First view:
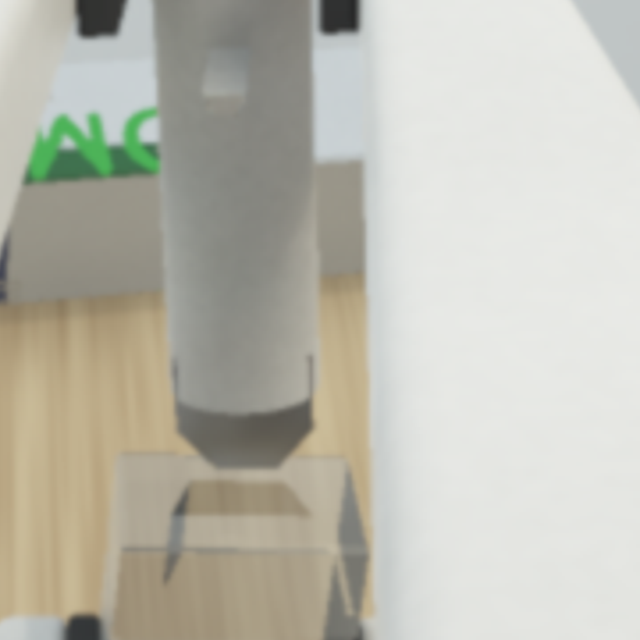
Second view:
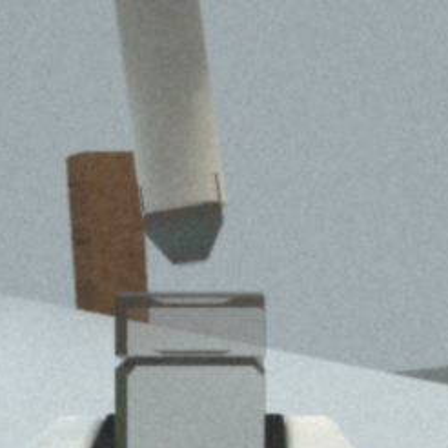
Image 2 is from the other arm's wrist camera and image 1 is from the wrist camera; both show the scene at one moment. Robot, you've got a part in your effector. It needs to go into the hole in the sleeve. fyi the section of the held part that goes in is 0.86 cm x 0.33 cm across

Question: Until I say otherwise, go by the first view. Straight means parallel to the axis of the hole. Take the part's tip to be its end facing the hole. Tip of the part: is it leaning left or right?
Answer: Right.
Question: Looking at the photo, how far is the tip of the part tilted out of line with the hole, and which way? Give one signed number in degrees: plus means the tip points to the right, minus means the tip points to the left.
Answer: 8°
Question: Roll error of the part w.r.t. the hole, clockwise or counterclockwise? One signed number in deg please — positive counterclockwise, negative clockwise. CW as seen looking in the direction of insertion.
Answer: -8
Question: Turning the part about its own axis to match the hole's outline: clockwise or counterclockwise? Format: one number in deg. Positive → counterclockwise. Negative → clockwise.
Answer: 8
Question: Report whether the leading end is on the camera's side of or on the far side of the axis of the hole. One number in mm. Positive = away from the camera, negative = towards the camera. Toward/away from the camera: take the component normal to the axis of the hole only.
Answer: -1.6
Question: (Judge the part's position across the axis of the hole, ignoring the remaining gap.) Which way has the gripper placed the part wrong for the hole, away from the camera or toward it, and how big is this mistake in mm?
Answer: Toward the camera, 1.6 mm.
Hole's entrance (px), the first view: [240, 498]
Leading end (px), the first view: [247, 462]
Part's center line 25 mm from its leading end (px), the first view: [235, 106]
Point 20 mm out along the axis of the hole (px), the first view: [273, 224]
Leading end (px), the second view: [191, 263]
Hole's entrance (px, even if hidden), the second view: [192, 300]
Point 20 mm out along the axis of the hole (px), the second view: [193, 120]
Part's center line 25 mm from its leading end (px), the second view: [161, 38]
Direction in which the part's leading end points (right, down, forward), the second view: [0.13, 0.99, -0.02]
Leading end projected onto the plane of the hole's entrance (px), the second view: [191, 297]
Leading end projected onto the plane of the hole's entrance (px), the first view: [241, 512]
